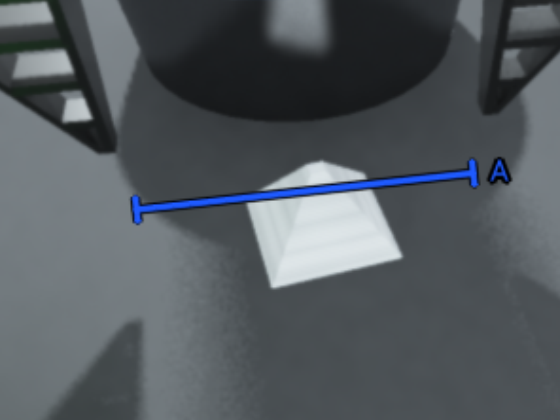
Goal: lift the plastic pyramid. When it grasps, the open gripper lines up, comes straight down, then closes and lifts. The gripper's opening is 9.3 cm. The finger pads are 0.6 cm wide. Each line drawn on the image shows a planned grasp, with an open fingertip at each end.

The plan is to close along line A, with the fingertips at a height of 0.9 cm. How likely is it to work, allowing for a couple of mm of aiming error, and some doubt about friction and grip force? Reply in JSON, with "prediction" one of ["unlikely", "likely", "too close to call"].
{"prediction": "unlikely"}
